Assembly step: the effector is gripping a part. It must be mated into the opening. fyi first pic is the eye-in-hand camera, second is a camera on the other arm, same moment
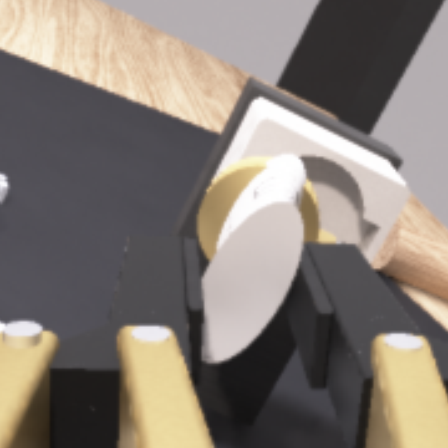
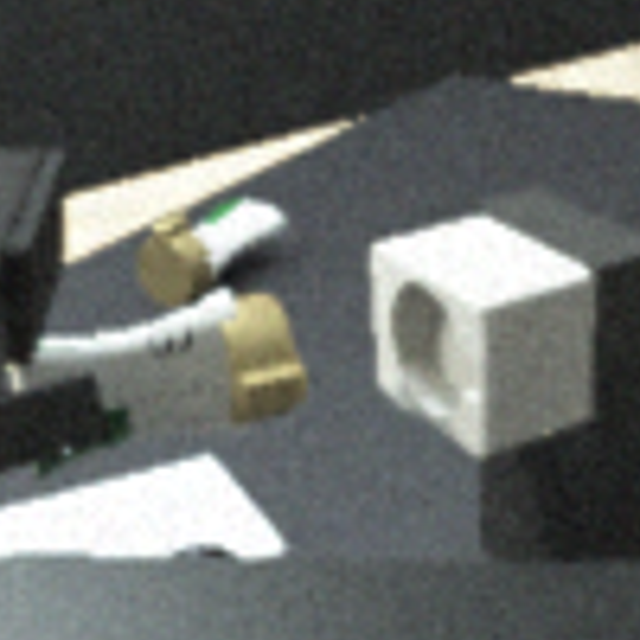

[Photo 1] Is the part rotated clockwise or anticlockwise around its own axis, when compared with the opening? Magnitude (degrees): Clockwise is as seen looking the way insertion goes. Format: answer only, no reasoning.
clockwise, 1°
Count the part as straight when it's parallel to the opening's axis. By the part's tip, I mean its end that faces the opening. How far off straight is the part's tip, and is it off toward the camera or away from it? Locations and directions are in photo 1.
5°, away from the camera
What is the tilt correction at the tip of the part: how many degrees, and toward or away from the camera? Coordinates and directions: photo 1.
5° toward the camera
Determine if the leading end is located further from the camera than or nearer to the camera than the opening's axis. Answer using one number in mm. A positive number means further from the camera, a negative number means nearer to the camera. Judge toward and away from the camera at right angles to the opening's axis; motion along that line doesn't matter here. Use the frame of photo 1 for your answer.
-10
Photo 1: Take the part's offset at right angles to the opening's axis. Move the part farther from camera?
Yes
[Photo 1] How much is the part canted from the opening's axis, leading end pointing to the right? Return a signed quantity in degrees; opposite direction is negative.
5
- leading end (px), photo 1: [261, 212]
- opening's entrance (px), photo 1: [306, 212]
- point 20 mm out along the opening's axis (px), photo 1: [316, 238]
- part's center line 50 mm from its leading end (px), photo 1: [245, 283]
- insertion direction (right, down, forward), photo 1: [-0.01, -0.35, 0.94]
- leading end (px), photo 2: [279, 352]
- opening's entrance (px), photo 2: [426, 349]
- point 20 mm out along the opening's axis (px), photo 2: [334, 376]
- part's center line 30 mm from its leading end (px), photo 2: [127, 387]
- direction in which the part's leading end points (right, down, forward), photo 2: [0.93, -0.19, 0.31]
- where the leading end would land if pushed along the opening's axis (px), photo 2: [389, 321]
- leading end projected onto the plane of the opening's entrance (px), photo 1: [254, 183]
